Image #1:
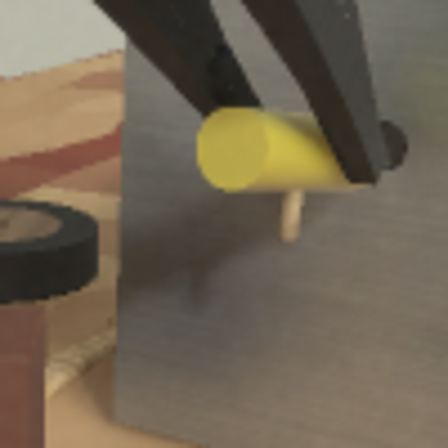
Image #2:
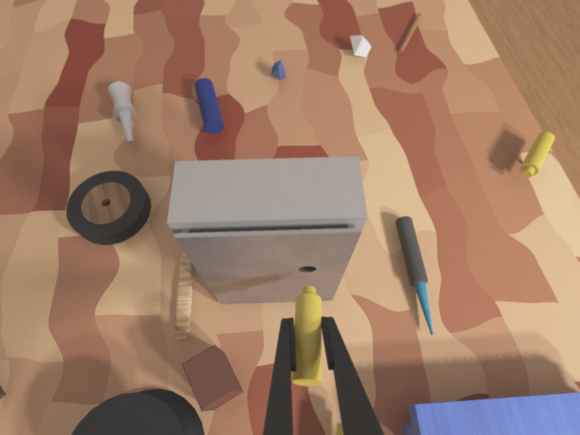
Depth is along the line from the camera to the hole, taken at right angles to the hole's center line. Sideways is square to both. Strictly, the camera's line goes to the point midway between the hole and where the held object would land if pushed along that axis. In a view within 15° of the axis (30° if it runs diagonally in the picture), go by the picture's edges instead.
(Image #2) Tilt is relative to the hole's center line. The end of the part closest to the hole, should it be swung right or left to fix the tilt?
It should be swung left.

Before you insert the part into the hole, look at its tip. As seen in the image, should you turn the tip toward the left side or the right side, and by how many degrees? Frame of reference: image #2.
The left side, 4 degrees

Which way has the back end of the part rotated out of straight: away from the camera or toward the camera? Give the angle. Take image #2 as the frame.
Toward the camera, 11°

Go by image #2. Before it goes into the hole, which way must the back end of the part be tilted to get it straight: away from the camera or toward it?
The back end must be tilted 11° away from the camera.

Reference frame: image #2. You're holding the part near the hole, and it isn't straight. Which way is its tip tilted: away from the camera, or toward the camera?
away
